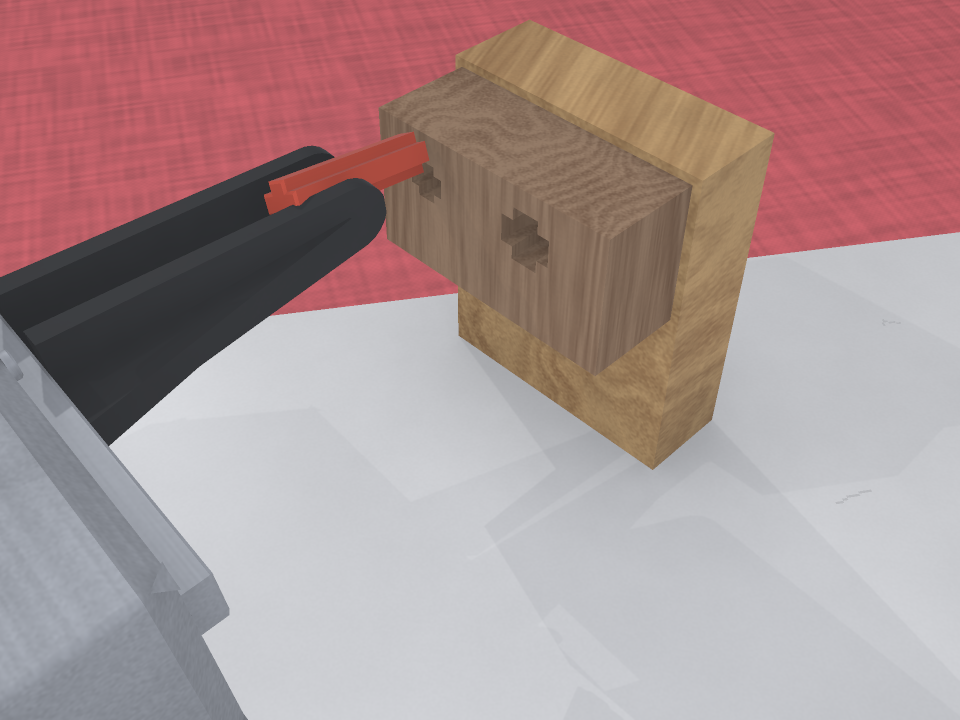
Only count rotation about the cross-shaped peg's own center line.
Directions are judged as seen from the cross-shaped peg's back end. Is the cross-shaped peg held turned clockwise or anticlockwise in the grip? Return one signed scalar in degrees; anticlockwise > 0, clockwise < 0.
+29
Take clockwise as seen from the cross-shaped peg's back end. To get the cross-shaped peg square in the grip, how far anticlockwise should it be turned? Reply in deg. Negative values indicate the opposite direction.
-29
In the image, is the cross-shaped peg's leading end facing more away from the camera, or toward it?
Away
